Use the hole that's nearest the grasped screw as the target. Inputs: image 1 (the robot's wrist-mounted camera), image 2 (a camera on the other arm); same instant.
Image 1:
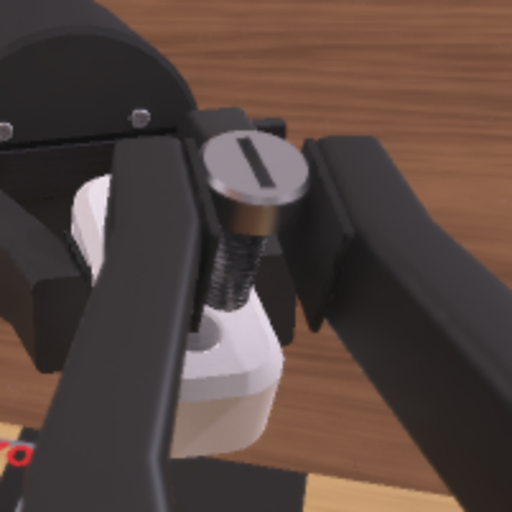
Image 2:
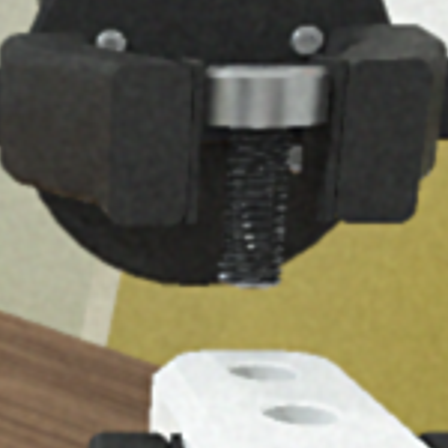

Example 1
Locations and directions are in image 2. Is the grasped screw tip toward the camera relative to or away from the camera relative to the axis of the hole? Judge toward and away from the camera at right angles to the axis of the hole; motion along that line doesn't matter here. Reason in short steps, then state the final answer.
Image 2: leading end at (250, 282), hole at (263, 370)
Image 1: leading end at (222, 293), hole at (193, 328)
Let g be the gap along the axis, d the offset away from image 2's camera, and s the offset to the right in image 2
s ≈ -2.8 mm
In image 2 it looks 11.0 mm out along the axis: 0.96 g + 0.27 d = 11.0
In image 1 it looks 6.1 mm out along the axis: 0.66 g - 0.74 d - 0.13 s = 6.1
Solving: g = 10.9 mm, d = 2.0 mm
Final answer: away
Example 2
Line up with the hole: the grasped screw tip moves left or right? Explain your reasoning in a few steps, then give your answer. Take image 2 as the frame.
Leading end at (250, 282), hole at (263, 370)
Gap along the axis ≈ 10.9 mm
Pushed straight in, it lands at (242, 364)
Its miss has a component of 22.1 px left
Scale that way ≈ 7.94 px/mm
Offset = 22.1 / 7.94 = 2.8 mm
Final answer: right
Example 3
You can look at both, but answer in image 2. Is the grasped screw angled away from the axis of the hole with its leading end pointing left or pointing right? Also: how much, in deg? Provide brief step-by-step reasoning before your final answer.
Leading end at (250, 282)
20 mm back along its center line: (261, 119)
If it were straight, that would be at (265, 119)
The difference has a component of 4.1 px left
At about 8.48 px/mm, that's 4.1 / 8.48 = 0.5 mm
Its rear end leans asin(0.5 / 20) = 1° that way, so its leading end points right
Final answer: right, 1°
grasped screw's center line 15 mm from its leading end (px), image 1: (240, 221)
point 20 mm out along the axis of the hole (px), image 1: (211, 239)
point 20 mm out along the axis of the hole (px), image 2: (279, 213)
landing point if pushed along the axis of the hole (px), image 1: (212, 340)
